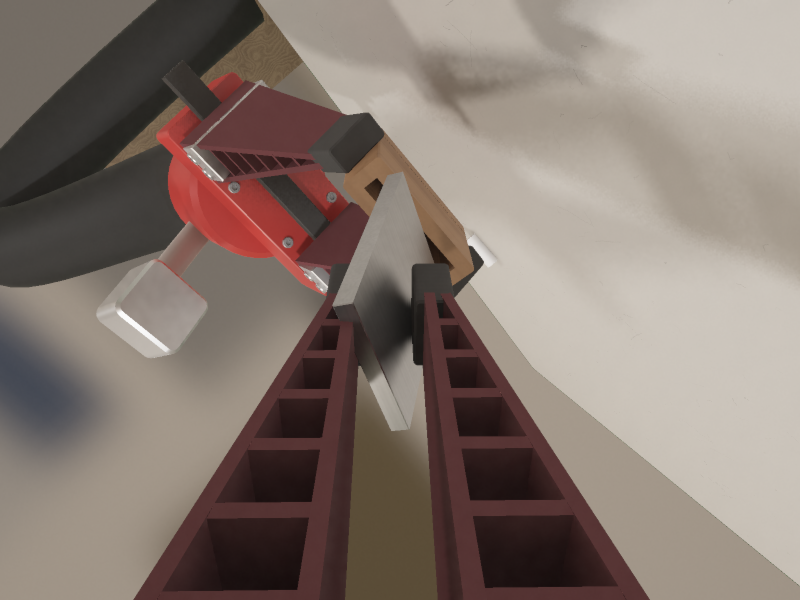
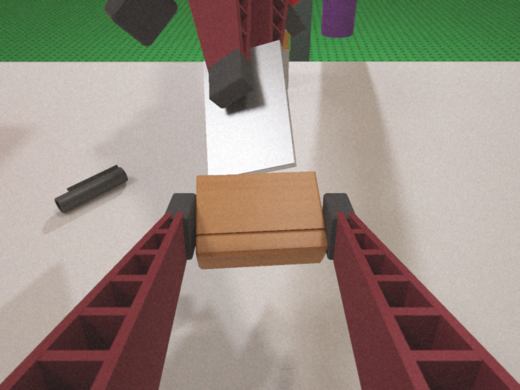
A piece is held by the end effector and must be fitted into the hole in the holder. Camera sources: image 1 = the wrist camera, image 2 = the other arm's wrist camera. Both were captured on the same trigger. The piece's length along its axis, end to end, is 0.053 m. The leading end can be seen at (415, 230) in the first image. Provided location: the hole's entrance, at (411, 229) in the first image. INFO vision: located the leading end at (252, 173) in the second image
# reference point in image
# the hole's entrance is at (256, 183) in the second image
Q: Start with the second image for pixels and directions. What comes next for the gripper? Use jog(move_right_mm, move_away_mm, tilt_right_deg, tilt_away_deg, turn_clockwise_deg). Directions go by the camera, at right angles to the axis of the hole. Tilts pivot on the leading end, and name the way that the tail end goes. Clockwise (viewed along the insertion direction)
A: jog(1.2, -2.0, 0, 13, -21)

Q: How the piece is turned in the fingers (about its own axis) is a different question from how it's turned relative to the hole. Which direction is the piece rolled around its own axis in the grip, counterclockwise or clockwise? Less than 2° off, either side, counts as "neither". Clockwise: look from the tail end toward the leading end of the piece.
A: counterclockwise
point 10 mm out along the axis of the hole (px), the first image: (412, 245)
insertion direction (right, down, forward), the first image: [-0.02, -0.50, 0.86]
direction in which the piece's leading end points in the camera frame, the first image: [0.17, -0.60, 0.78]
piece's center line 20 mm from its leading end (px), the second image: (248, 125)
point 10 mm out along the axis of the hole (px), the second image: (254, 160)
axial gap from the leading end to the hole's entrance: 5.6 mm
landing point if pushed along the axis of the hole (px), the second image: (253, 186)
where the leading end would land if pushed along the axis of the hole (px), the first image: (414, 222)

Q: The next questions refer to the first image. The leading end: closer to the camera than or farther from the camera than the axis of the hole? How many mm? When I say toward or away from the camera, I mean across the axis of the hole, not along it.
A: 2.0 mm closer

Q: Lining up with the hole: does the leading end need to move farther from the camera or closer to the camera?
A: farther
